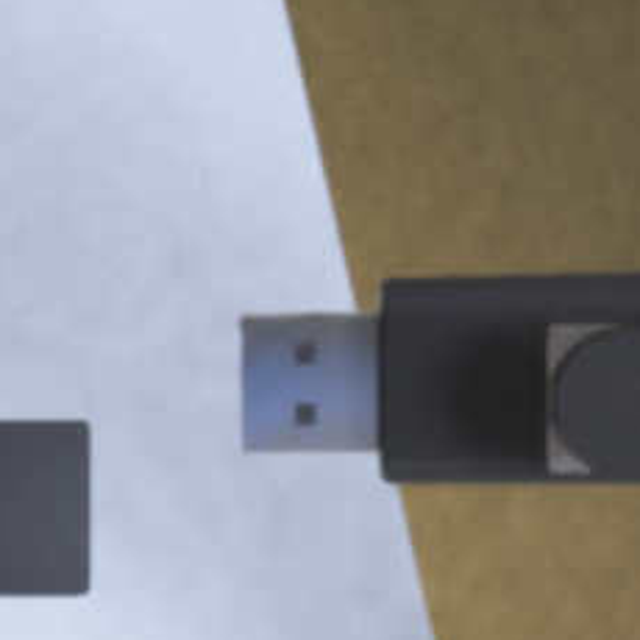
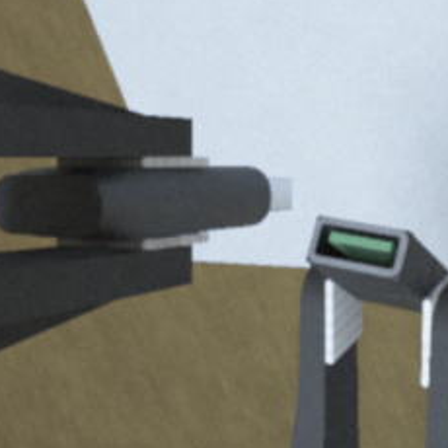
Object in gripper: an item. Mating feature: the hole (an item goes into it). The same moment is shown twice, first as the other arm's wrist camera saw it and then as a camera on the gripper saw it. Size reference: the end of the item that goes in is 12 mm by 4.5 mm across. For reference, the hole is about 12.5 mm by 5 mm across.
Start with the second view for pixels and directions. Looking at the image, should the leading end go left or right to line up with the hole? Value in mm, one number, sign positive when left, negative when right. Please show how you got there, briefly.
Leading end at [254, 192], hole at [356, 246]
Gap along the axis ≈ 14.7 mm
Pushed straight in, it lands at [292, 223]
Its miss has a component of 63.3 px left
Scale that way ≈ 6.46 px/mm
Offset = 63.3 / 6.46 = 9.8 mm
Answer: -9.8
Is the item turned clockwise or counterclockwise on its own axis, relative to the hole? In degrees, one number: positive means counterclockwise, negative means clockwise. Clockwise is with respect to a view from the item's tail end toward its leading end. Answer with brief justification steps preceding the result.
Across its leading end, its midline runs from [254, 176] to [254, 208]
Matched to the hole, that would run from [256, 177] to [252, 208]
So it's rolled about 8° counterclockwise
Answer: 8
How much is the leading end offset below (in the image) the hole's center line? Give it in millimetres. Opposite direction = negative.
-5.0
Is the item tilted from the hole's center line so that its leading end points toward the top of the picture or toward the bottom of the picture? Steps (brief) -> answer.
Leading end at [254, 192]
30 mm back along its center line: [138, 199]
If it were straight, that would be at [157, 114]
The difference has a component of 75.5 px toward the bottom of the picture
At about 7.73 px/mm, that's 75.5 / 7.73 = 9.8 mm
Its tail end leans asin(9.8 / 30) = 19° that way, so its leading end points toward the top of the picture
Answer: up
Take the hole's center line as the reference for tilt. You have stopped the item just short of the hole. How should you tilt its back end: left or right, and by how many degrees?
Right, 6°
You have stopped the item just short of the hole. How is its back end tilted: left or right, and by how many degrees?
Left, 6°
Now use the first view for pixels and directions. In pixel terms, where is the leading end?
[240, 382]
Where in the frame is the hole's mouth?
[81, 506]
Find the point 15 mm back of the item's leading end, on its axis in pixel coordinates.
[415, 380]
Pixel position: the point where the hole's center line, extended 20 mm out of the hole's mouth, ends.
[304, 505]
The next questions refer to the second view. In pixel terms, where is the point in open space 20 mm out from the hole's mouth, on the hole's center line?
[308, 203]
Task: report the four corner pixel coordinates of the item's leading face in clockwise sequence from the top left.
[217, 176], [293, 177], [293, 209], [217, 208]
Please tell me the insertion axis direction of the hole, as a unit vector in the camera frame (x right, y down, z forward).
[0.44, 0.35, 0.82]
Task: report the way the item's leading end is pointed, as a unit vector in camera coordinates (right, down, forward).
[0.52, 0.01, 0.86]
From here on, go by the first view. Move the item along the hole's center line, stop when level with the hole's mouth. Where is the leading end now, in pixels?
[77, 381]
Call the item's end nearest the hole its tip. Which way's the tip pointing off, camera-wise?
Away from the camera.
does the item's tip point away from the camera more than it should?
yes
